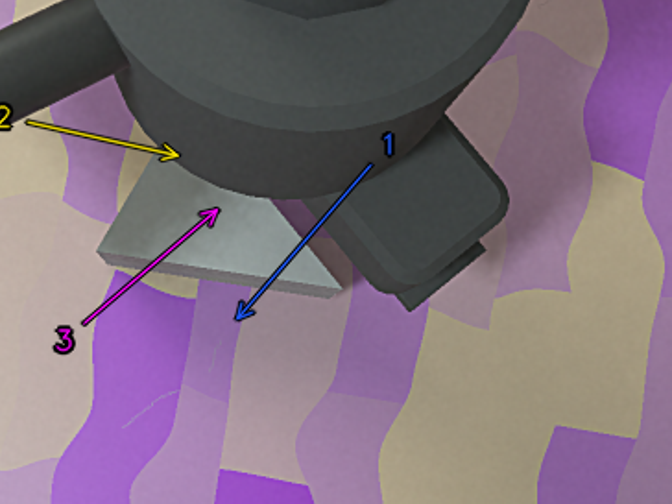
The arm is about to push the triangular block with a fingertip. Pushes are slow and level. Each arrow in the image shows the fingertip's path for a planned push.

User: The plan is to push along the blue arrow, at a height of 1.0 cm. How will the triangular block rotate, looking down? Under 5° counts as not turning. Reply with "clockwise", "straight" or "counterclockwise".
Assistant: clockwise
